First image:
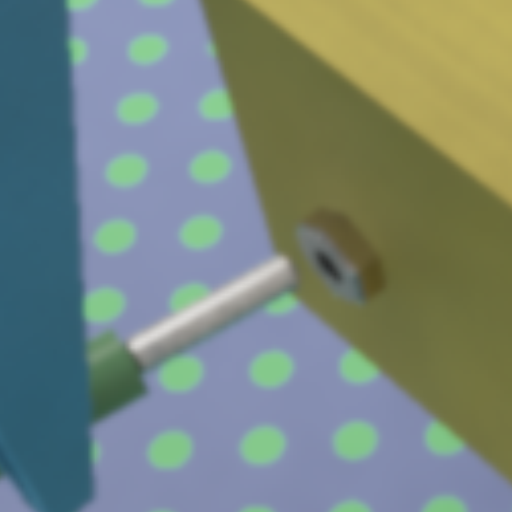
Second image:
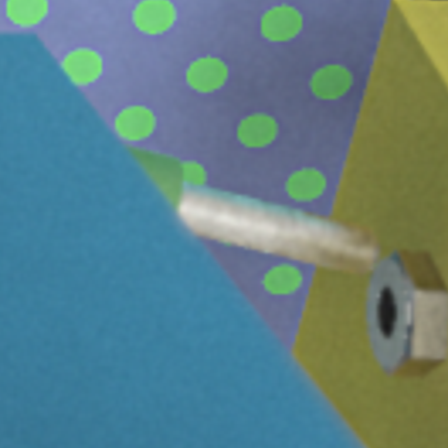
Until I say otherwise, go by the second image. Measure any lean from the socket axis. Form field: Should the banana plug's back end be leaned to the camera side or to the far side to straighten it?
The back end should be leaned 5.5° to the far side.

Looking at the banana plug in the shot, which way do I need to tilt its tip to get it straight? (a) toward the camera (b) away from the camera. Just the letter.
a

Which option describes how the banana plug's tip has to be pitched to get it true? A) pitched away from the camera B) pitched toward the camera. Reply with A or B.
B

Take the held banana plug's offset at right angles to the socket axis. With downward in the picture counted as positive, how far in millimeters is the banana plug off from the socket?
-4.7 mm

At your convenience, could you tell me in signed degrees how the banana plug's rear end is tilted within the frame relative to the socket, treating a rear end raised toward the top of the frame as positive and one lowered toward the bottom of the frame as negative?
+8.9°

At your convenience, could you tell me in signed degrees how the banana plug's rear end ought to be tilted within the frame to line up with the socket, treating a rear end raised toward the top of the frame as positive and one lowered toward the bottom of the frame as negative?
-8.9°

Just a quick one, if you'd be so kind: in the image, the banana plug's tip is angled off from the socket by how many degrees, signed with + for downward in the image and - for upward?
+8.9°
